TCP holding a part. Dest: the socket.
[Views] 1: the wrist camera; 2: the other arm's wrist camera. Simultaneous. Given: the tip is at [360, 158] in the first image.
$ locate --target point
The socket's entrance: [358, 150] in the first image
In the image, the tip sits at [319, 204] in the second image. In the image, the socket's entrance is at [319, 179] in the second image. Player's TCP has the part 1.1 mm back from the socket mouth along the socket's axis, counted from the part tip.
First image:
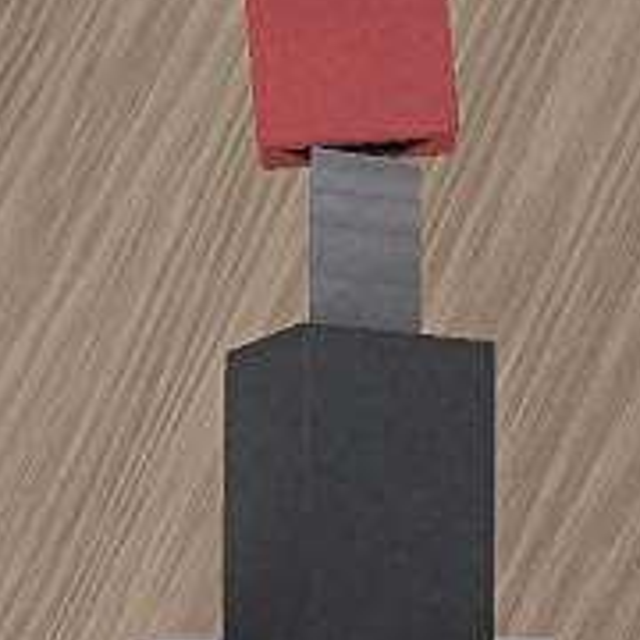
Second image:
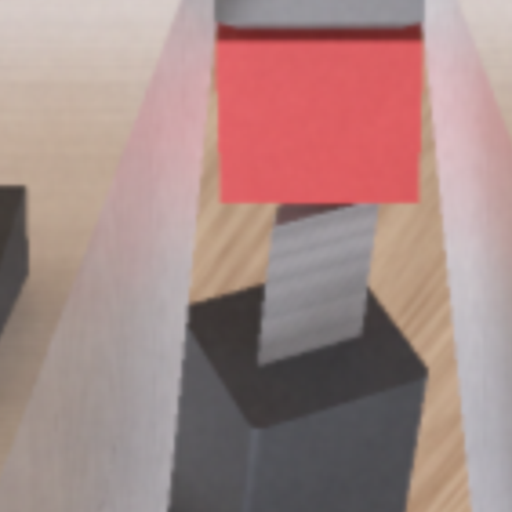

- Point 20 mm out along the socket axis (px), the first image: [381, 415]
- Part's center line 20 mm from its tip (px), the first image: [357, 429]
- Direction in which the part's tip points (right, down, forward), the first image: [0.01, -1.00, 0.07]
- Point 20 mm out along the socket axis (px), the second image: [319, 375]
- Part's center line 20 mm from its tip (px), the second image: [296, 395]
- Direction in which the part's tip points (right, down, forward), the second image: [0.09, -0.85, -0.52]
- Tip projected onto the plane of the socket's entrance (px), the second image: [319, 192]
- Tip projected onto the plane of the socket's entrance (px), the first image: [358, 144]

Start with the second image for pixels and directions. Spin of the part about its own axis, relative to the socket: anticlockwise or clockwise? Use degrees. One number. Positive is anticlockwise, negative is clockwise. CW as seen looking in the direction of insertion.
-27

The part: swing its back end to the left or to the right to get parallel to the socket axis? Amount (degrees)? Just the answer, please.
5 deg right

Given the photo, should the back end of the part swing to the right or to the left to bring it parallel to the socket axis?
Right

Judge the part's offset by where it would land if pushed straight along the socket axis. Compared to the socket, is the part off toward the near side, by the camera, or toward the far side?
Toward the near side, 1.6 mm.

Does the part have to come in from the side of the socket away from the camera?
No

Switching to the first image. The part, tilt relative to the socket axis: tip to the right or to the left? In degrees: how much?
5 deg right

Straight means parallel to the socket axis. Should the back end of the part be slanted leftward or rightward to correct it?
It should be slanted rightward.
